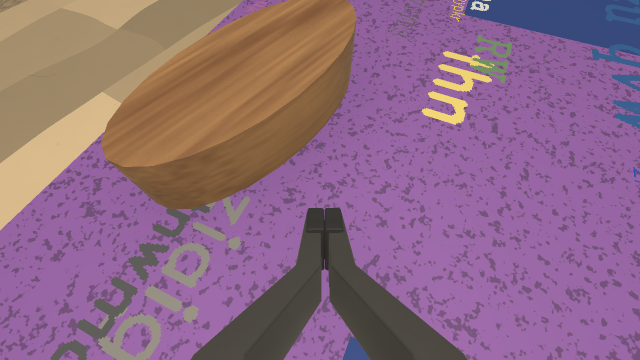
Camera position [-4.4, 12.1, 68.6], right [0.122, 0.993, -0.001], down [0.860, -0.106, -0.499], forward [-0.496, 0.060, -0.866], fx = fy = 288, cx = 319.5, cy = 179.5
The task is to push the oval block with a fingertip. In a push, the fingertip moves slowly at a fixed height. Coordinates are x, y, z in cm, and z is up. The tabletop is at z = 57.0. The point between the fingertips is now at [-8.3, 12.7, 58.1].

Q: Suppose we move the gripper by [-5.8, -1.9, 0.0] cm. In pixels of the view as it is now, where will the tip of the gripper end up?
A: [269, 118]

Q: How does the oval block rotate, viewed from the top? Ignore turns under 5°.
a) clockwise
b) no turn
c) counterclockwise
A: b
